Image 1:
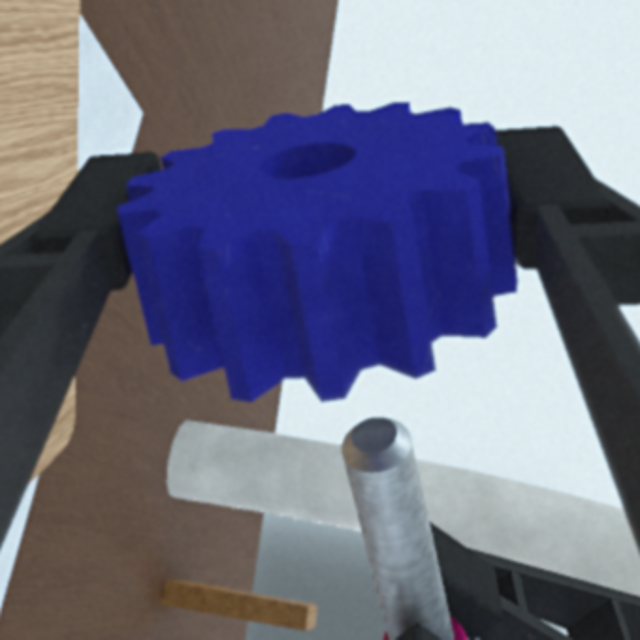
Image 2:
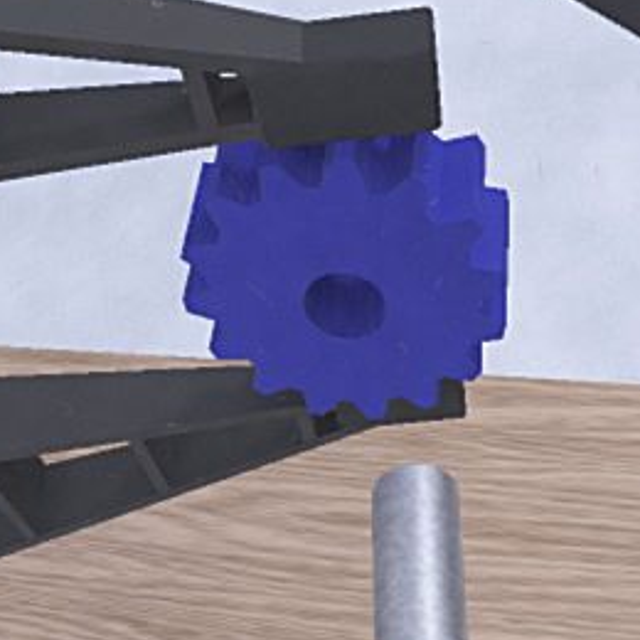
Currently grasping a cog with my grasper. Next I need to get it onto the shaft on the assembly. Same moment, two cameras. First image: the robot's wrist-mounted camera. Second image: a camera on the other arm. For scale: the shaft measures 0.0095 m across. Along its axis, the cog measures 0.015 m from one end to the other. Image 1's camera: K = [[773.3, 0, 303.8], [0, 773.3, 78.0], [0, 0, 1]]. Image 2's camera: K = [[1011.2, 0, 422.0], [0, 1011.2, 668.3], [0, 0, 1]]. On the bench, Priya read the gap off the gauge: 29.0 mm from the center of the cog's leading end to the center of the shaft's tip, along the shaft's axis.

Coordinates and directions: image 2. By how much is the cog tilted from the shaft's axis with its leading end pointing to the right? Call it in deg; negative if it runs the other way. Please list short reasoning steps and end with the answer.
Leading end at (344, 306)
10 mm back along its center line: (352, 250)
If it were straight, that would be at (345, 253)
The difference has a component of 7.0 px to the right
At about 7.79 px/mm, that's 7.0 / 7.79 = 0.9 mm
Its back end leans asin(0.9 / 10) = 5° that way, so its leading end points to the left
So: -5

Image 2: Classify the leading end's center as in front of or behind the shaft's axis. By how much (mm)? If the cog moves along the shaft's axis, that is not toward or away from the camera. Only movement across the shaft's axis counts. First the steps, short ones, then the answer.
Image 2: leading end at (344, 306), shaft at (415, 482)
Image 1: leading end at (330, 284), shaft at (374, 434)
Let g be the gap along the axis, d the offset away from image 2's camera, and s the offset to the right in image 2
s ≈ -7.8 mm
In image 2 it looks 21.7 mm out along the axis: 0.76 g - 0.65 d - 0.03 s = 21.7
In image 1 it looks -0.9 mm across the axis (right is positive): -1.0 d + 0.02 s = -0.9
Solving: g = 28.9 mm, d = 0.7 mm
So: 0.7 mm behind

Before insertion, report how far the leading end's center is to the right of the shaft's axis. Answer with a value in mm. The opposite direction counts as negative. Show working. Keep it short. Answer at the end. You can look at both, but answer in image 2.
Leading end at (344, 306), shaft at (415, 482)
Gap along the axis ≈ 29.0 mm
Pushed straight on, it lands at (343, 488)
Its miss has a component of 71.2 px to the left
Scale that way ≈ 9.16 px/mm
Offset = 71.2 / 9.16 = 7.8 mm
So: -7.8

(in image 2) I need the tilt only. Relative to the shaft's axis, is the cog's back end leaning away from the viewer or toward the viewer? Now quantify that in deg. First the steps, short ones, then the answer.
Leading end at (344, 306)
10 mm back along its center line: (352, 250)
If it were straight, that would be at (345, 253)
The difference has a component of 3.0 px toward the viewer
At about 6.69 px/mm, that's 3.0 / 6.69 = 0.4 mm
Its back end leans asin(0.4 / 10) = 2° that way, so its leading end points away from the viewer
So: 2 degrees toward
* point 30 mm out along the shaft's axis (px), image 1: (328, 239)
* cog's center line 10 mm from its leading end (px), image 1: (315, 201)
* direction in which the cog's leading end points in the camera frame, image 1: [0.17, 0.96, 0.23]
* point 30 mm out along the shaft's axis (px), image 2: (407, 295)
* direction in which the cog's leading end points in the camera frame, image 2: [-0.06, 0.88, -0.46]
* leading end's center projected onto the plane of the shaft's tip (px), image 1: (377, 482)

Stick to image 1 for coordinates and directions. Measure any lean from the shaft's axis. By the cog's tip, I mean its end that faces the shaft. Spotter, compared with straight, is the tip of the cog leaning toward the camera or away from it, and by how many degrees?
Toward the camera, 5°

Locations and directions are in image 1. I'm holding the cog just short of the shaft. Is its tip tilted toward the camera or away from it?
Toward the camera.
